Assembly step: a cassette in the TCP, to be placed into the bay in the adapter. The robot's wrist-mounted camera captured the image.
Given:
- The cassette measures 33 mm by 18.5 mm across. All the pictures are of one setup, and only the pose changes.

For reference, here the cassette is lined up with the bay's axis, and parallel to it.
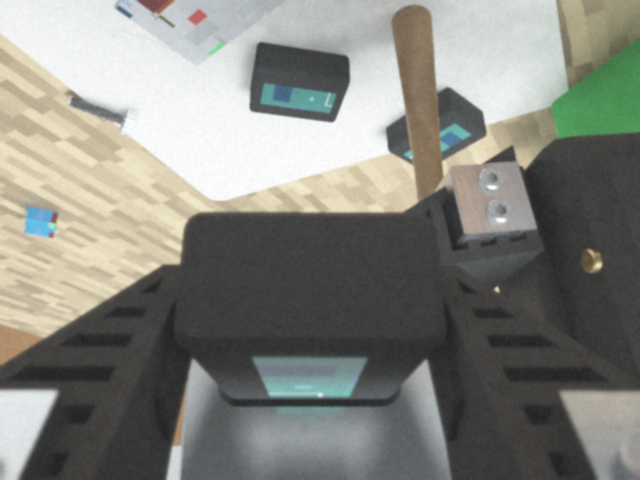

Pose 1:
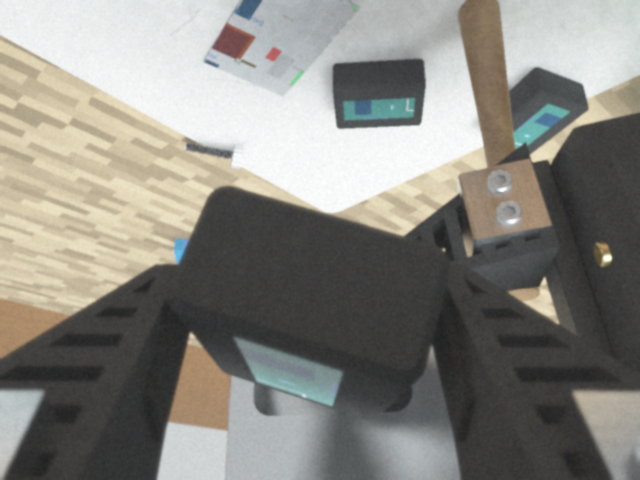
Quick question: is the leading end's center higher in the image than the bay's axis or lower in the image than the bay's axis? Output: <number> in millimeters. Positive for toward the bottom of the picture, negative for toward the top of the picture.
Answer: 0.0

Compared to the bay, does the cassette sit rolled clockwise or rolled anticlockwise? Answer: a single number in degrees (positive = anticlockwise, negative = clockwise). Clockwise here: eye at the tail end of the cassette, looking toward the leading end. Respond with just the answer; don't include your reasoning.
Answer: -18

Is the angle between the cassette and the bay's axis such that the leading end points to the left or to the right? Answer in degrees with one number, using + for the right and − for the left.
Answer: -18

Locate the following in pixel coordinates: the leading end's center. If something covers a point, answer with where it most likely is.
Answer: (309, 351)

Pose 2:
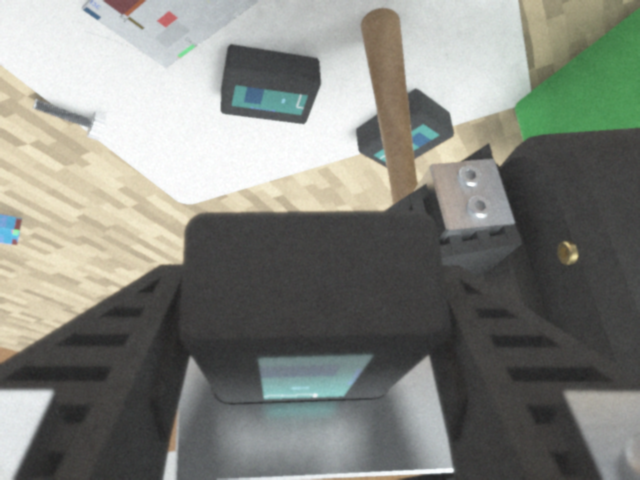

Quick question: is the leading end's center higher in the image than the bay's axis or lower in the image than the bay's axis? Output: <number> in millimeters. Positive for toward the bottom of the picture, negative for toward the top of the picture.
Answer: 1.3

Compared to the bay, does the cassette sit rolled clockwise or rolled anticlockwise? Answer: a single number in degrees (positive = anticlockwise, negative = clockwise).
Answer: 0

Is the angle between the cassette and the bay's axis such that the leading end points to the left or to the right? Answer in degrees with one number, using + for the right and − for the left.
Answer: 0

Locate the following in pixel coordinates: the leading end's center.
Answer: (301, 353)

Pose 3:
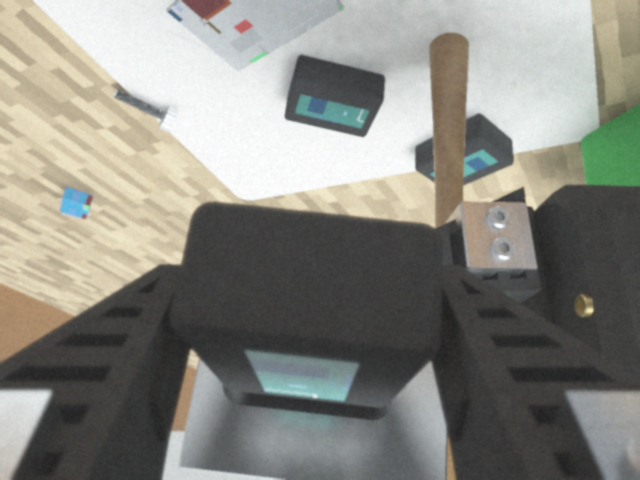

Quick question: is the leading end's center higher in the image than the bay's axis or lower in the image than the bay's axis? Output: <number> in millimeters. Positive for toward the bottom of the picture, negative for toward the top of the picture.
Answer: 0.0

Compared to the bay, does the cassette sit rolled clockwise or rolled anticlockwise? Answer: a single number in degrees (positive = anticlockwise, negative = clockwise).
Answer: 0

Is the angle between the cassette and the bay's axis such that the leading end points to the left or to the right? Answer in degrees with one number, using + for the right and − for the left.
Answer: 0

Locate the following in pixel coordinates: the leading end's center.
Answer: (310, 352)

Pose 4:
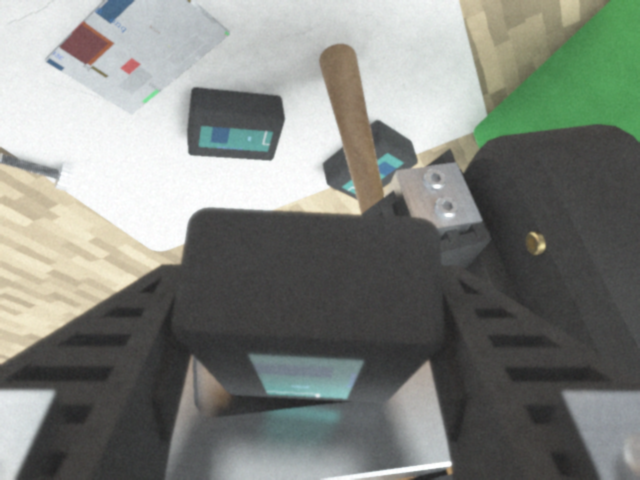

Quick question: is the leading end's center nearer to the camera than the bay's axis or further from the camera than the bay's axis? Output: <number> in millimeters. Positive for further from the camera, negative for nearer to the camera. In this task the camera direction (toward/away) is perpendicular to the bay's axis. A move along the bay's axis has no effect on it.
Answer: 0.9

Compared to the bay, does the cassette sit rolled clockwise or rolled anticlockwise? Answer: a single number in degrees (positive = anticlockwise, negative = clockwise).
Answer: -10

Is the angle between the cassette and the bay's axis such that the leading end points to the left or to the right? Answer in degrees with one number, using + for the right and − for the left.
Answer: 3

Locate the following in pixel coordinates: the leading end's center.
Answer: (310, 351)

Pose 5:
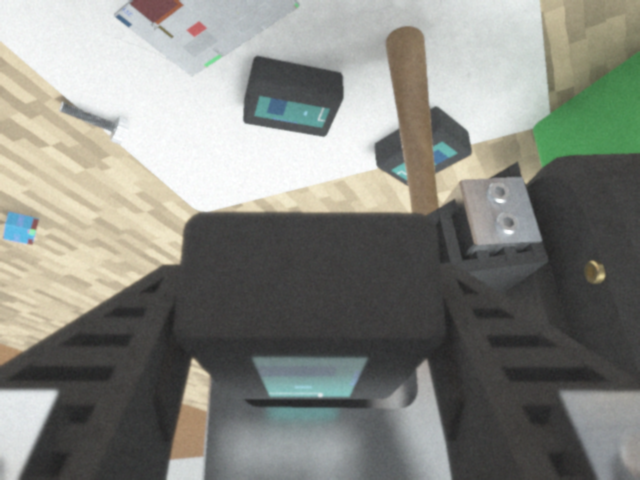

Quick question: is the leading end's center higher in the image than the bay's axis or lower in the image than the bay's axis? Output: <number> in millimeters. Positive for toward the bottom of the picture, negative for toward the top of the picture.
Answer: 0.2

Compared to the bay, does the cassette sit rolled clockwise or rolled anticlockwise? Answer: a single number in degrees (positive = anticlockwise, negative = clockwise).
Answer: 0

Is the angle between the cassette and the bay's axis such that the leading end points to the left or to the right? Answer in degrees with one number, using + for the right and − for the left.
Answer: 3

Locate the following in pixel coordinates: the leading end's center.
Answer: (309, 351)

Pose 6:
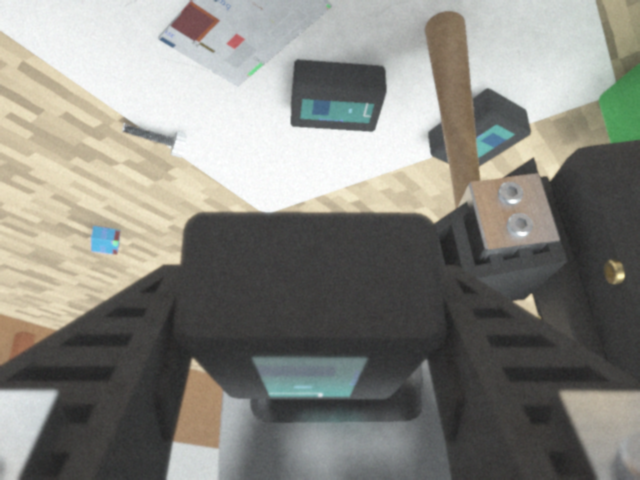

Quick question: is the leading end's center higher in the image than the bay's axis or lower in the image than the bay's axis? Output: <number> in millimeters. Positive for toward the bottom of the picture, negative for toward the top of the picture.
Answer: -2.2

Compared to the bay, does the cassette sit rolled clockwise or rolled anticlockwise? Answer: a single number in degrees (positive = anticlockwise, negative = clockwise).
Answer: 0

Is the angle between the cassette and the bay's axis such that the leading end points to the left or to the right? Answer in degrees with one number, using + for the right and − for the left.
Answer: -7

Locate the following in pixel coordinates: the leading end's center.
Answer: (309, 351)
